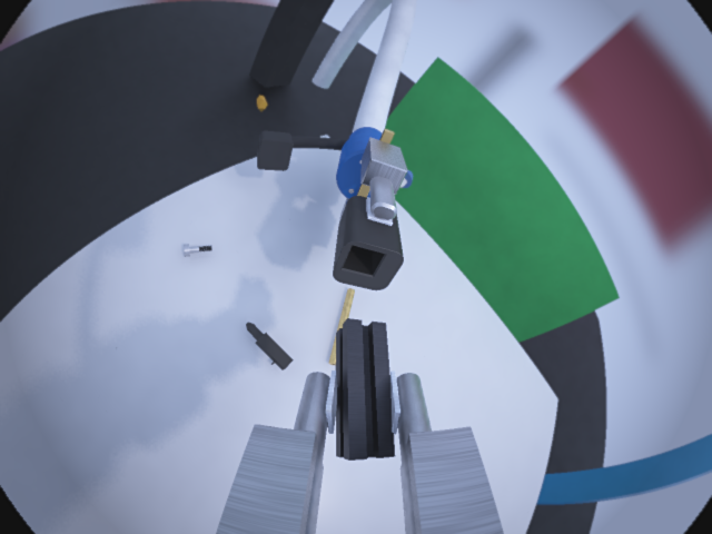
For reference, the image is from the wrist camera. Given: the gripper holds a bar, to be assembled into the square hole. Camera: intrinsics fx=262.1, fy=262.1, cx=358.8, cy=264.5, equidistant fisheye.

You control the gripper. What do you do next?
Swing the bar's tail end 2.7° left and 7.6° closer to the camera, pivoting on its tip. Shift the bar 1 mm right and 3 mm closer to the camera. Then guide it straight in.
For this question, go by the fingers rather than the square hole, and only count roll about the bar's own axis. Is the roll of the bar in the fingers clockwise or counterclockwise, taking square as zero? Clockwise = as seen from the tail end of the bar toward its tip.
Clockwise
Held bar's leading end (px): (360, 328)
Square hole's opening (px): (363, 262)
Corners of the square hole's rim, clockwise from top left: (352, 246), (384, 255), (372, 276), (342, 269)
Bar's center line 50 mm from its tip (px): (363, 427)
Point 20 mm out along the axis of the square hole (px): (362, 287)
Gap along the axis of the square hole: 44 mm
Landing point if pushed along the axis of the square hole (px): (361, 265)
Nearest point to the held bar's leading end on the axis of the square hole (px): (362, 325)
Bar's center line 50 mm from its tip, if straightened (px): (358, 426)
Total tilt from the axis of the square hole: 8.1°
